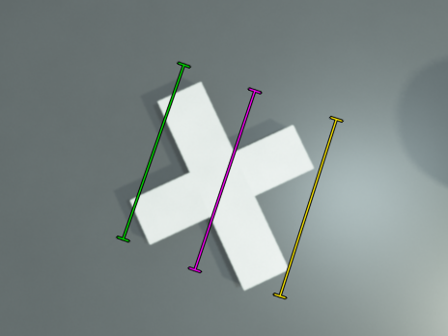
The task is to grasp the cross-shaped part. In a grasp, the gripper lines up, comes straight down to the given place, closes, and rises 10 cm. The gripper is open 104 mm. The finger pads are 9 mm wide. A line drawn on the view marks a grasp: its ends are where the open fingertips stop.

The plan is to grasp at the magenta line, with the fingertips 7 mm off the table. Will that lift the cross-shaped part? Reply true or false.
true
